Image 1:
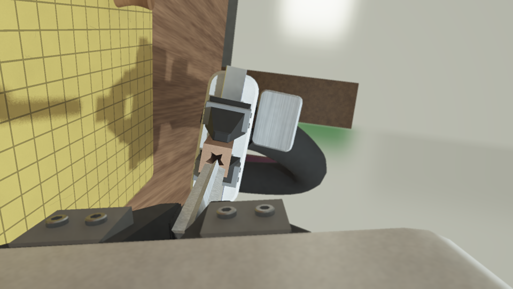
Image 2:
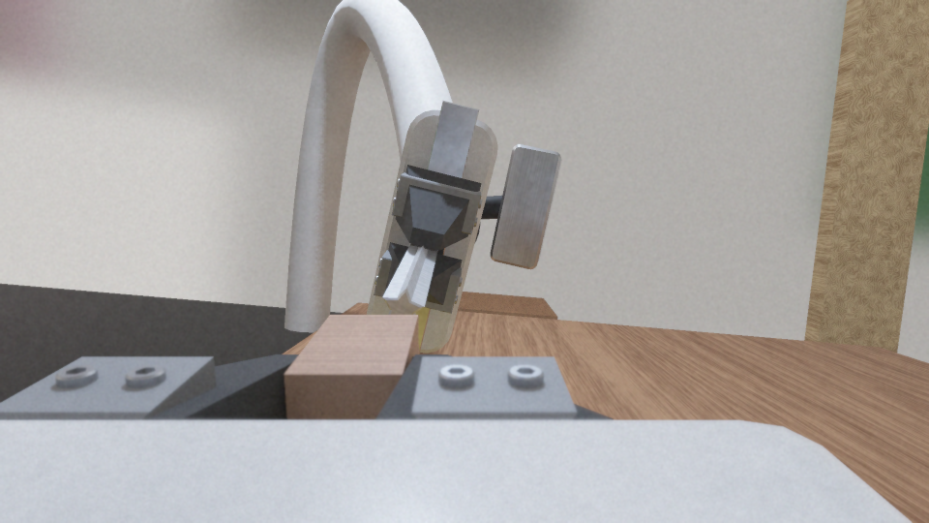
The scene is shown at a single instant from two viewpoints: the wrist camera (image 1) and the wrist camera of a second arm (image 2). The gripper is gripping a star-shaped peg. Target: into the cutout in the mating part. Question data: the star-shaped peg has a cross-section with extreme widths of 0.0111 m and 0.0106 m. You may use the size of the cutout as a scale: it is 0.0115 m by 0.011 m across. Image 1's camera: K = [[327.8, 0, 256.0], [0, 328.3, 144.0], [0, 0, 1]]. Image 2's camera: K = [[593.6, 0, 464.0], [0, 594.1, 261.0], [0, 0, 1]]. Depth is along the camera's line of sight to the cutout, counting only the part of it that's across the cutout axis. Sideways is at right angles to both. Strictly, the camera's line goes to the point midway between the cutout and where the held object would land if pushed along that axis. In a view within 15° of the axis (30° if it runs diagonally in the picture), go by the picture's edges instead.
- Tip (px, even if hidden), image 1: (214,169)
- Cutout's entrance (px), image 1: (215,160)
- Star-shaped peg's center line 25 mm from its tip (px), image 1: (209,184)
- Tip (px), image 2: (401,309)
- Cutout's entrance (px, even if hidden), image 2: (375,355)
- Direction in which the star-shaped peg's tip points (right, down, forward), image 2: [0.00, 0.20, -0.98]
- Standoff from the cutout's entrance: 29.0 mm
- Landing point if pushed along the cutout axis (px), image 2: (387,347)
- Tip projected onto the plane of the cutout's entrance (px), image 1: (218,156)
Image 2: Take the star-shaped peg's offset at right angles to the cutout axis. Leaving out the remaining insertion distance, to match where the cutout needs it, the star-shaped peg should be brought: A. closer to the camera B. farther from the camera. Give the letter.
B
